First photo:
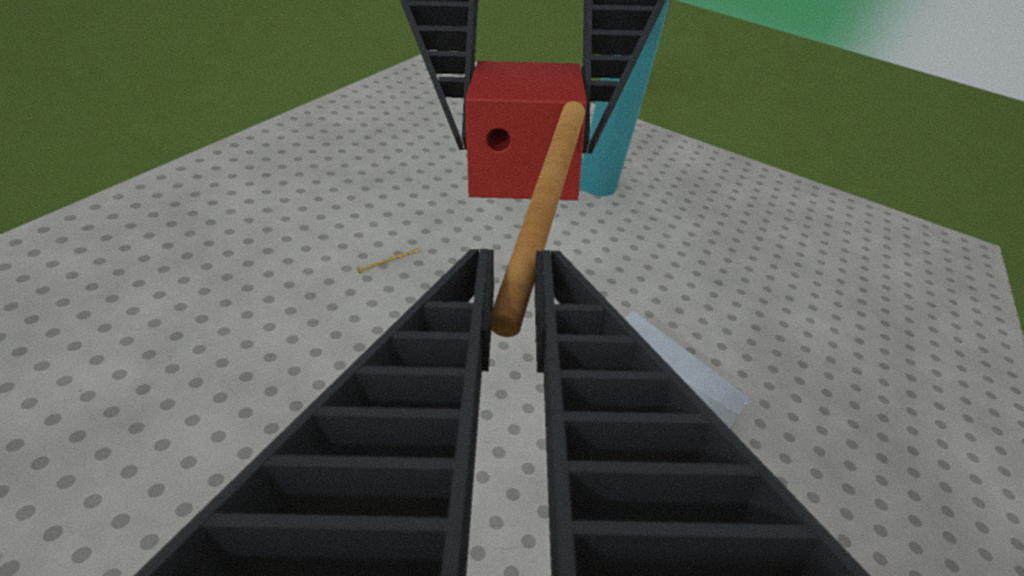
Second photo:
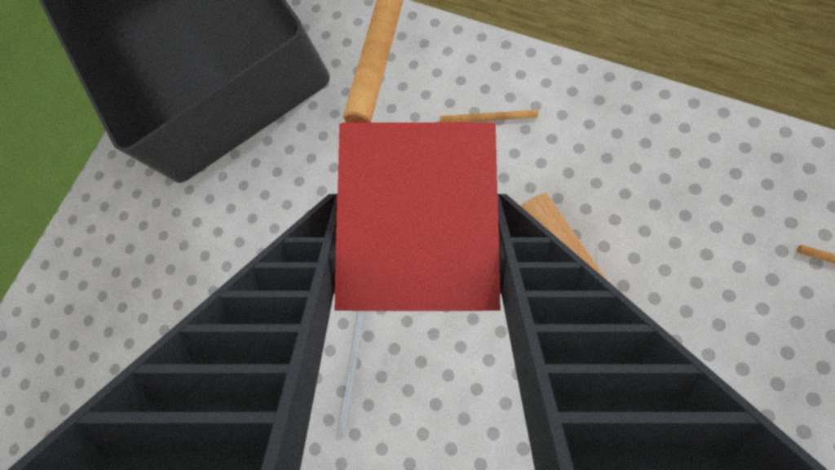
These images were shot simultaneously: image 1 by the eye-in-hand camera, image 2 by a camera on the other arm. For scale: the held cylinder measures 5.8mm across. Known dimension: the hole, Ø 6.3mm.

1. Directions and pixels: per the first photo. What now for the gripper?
Tilt the held cylinder's back end 11.2 deg right and 11.2 deg to the near side, pivoting on its tip. Shift the held cylinder 19.5 mm left and 8.5 mm to the far side. Then slide it straight in.
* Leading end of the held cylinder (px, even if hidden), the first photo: (574, 110)
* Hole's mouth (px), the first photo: (498, 140)
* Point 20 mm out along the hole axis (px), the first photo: (493, 171)
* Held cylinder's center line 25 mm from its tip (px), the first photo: (556, 166)
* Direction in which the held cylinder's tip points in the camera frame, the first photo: [0.23, -0.70, 0.67]
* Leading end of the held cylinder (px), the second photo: (356, 121)
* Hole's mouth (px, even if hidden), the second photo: (449, 140)
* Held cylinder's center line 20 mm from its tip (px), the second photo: (377, 44)
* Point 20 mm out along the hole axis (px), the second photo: (448, 56)
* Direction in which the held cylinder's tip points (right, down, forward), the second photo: [-0.19, 0.92, -0.34]
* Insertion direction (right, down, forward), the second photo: [0.00, 0.99, -0.16]
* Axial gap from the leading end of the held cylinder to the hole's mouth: 0.8 mm
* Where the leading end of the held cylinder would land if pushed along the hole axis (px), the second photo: (356, 125)
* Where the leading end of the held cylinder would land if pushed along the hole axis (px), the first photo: (574, 109)
